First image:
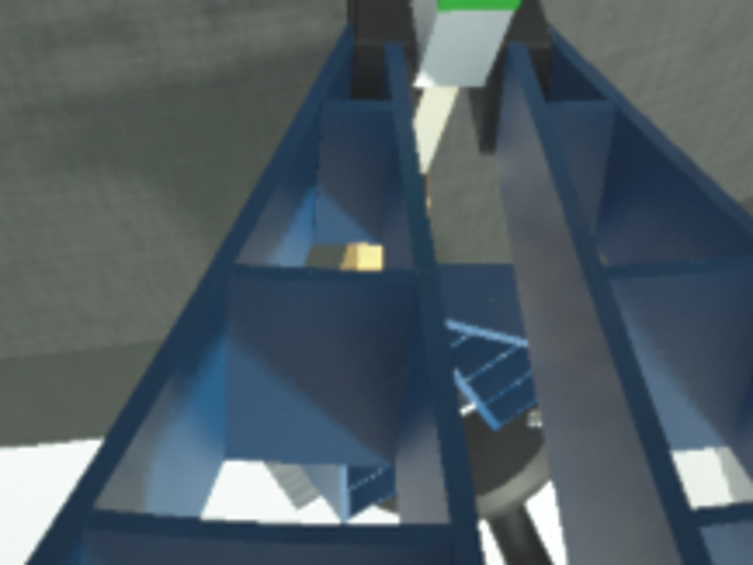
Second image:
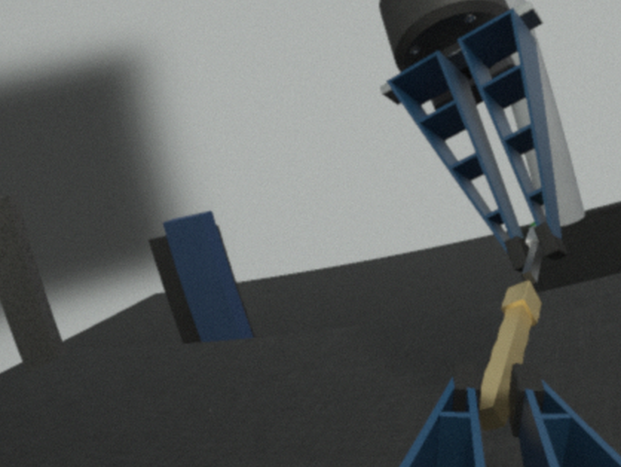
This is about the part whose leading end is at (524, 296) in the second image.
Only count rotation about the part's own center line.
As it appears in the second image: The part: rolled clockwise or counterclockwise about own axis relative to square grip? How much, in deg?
Counterclockwise, 32 degrees
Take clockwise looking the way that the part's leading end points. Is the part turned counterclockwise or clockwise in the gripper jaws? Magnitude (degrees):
Counterclockwise, 32 degrees
